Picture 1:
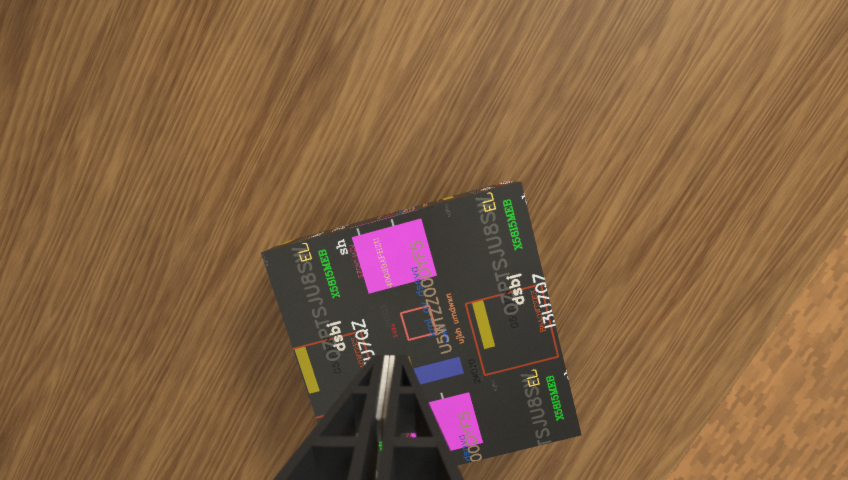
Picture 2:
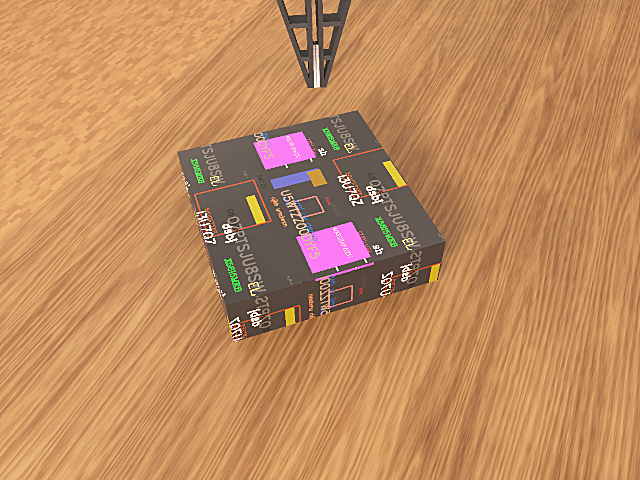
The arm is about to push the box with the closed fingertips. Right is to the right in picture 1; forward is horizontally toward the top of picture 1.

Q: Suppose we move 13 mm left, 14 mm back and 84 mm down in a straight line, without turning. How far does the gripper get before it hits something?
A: All the way
